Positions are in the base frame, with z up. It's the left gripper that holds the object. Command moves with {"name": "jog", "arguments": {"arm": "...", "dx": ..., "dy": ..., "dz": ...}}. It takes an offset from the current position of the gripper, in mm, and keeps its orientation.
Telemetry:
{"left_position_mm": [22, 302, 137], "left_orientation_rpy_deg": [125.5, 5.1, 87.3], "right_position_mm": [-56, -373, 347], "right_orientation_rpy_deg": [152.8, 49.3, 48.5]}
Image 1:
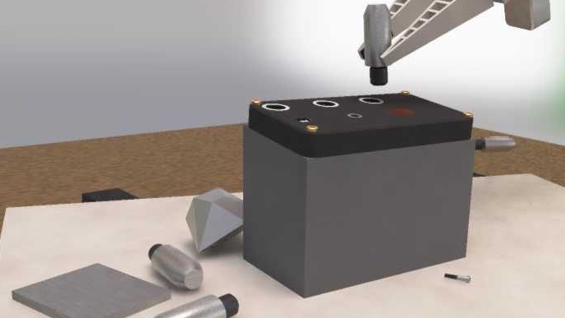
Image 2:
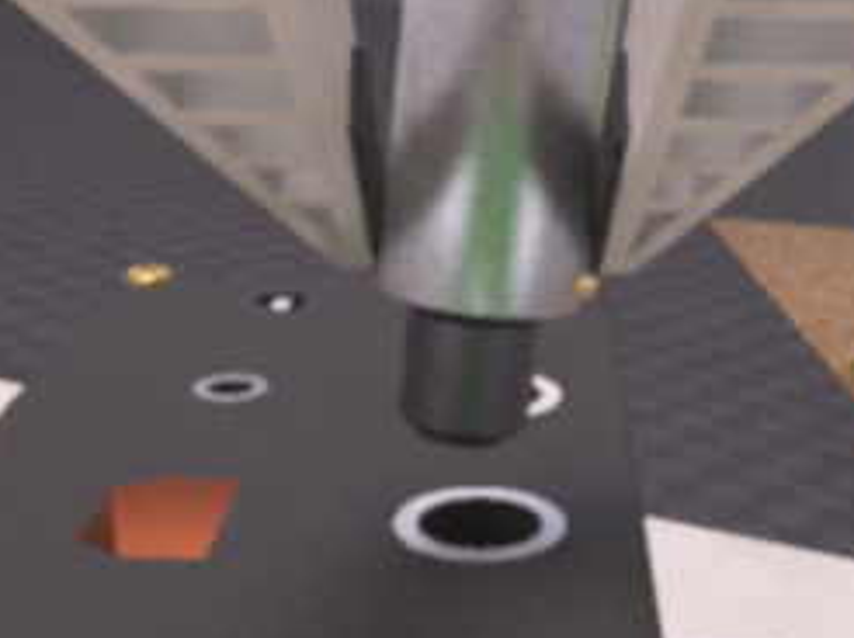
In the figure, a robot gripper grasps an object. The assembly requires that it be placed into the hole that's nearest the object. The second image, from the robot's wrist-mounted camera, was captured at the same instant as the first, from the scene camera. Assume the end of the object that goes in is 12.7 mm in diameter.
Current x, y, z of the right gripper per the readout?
[-56, -373, 347]
